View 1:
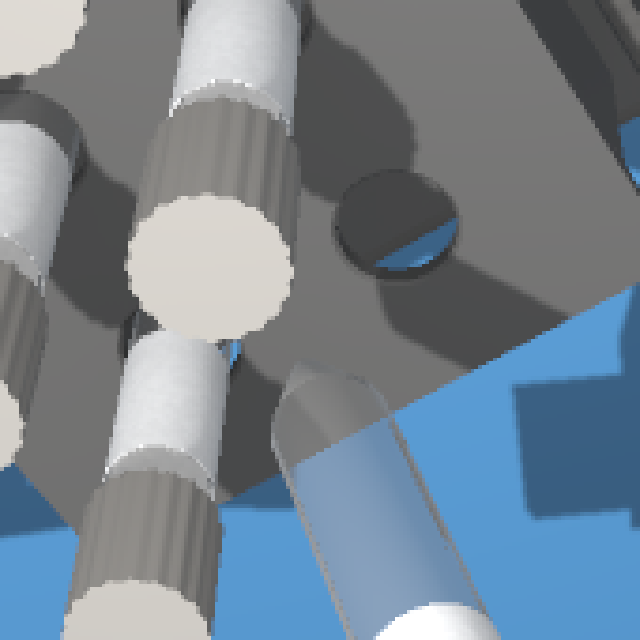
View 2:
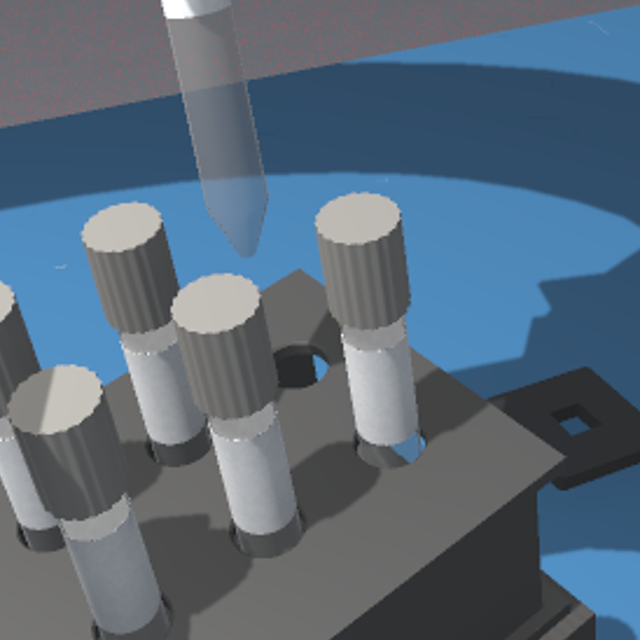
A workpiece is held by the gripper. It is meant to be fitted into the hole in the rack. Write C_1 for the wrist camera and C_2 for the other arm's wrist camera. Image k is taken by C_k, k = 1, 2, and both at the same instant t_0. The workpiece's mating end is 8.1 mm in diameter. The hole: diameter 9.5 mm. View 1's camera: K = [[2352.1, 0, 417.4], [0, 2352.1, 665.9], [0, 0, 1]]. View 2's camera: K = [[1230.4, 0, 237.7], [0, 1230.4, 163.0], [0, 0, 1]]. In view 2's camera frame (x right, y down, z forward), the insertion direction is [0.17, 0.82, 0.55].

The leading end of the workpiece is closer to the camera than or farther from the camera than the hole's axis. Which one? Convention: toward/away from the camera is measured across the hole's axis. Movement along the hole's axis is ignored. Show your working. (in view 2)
View 2: tip at x=248, y=254, hole at x=296, y=364
View 1: tip at x=306, y=371, hole at x=396, y=229
Let g be the gap along the axis, d the offset away from view 2's camera, and s the offset to the right in view 2
s ≈ -3.5 mm
In view 2 it looks 15.1 mm out along the axis: 0.73 g + 0.68 d + 0.01 s = 15.1
In view 1 it looks -6.0 mm across the axis (right is positive): 1.0 d + 0.06 s = -6.0
Solving: g = 26.1 mm, d = -5.8 mm
Answer: Closer
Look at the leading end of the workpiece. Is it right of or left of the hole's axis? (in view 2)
Left
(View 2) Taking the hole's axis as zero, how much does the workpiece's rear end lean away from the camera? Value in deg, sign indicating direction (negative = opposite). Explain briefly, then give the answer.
If it were straight, the workpiece would be seen about 53° from end-on
It's seen about 67° from end-on
Its rear end leans 67 - 53 = 14° farther from the camera, so its tip points closer to the camera
Answer: 14
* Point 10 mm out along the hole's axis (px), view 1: x=395, y=294
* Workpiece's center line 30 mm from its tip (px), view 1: x=418, y=630
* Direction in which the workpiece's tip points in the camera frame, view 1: [-0.26, -0.60, 0.76]
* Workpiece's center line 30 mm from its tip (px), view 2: x=202, y=33
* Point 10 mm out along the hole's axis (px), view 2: x=286, y=313
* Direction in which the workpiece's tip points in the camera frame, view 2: [0.19, 0.93, 0.31]
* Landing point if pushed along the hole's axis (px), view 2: x=278, y=396
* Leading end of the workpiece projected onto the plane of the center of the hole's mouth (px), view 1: x=319, y=191
